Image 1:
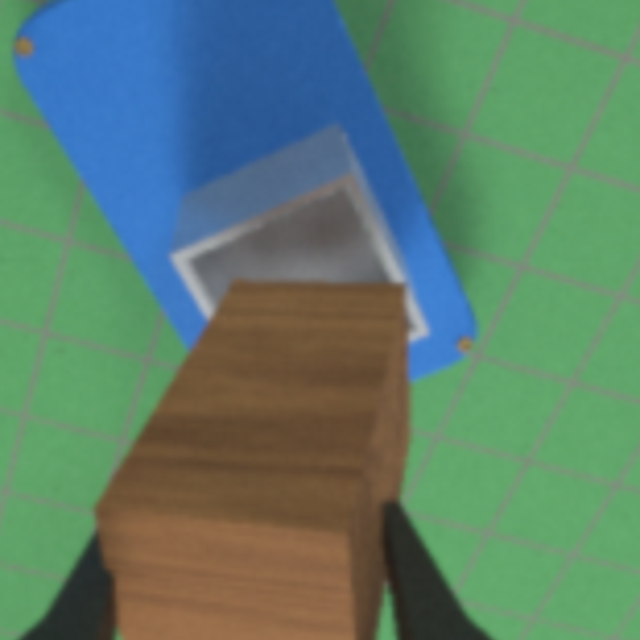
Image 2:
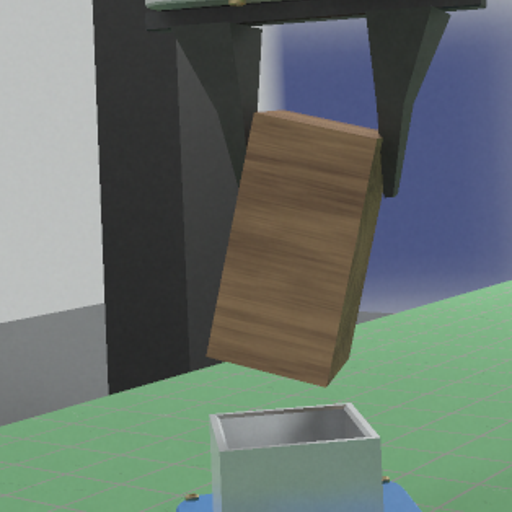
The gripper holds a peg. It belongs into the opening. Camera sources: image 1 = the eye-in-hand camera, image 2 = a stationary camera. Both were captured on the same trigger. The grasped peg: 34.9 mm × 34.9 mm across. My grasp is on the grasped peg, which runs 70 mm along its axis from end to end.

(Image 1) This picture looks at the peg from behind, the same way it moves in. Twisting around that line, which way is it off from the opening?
Clockwise.
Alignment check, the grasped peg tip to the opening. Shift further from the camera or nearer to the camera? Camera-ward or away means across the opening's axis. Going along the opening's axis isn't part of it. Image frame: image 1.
nearer
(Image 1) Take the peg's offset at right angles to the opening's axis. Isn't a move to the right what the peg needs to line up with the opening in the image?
No
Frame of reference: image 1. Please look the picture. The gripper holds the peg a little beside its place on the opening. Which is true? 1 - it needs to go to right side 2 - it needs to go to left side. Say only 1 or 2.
2
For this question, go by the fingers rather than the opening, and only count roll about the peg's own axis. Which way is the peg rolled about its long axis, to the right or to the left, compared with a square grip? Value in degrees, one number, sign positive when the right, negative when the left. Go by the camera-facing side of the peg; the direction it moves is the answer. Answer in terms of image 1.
-6
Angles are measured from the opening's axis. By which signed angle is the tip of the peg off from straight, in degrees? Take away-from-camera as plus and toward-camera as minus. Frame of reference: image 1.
+2°
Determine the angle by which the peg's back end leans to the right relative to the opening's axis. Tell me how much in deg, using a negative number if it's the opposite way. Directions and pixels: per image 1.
-14
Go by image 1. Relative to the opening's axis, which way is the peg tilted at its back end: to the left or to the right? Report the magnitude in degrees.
14 degrees left
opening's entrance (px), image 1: (302, 295)
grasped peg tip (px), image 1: (323, 357)
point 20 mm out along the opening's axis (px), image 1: (307, 343)
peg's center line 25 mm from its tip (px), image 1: (298, 429)
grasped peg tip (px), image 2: (280, 357)
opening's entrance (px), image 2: (290, 425)
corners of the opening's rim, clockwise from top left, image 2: (219, 415), (343, 405), (368, 436), (229, 447)
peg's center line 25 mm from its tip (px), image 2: (297, 274)
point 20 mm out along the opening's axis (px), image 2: (287, 355)
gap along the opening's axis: 18.4 mm
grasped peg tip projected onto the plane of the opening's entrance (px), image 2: (283, 421)
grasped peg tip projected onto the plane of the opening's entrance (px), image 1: (318, 312)
